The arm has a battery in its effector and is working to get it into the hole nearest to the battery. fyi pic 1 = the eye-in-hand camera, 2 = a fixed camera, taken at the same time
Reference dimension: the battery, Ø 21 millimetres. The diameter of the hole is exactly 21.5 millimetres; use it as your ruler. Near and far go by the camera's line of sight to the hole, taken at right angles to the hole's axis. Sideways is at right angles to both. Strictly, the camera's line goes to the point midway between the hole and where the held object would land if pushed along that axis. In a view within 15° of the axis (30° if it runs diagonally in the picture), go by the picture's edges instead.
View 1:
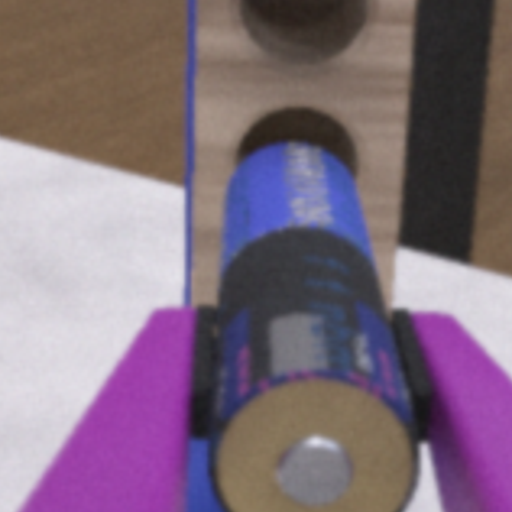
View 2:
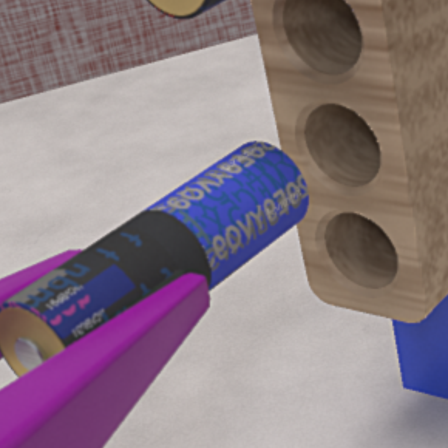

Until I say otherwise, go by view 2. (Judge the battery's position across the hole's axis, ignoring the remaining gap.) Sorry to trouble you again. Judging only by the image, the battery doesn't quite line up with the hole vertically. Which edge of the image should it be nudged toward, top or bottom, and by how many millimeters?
Bottom, 2.8 mm

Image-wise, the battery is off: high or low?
High
